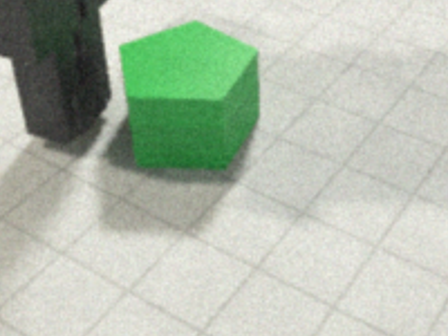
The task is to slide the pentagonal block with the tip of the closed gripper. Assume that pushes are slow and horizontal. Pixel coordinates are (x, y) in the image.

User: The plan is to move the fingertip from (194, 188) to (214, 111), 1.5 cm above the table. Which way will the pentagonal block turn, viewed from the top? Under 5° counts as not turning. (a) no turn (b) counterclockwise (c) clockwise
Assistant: b
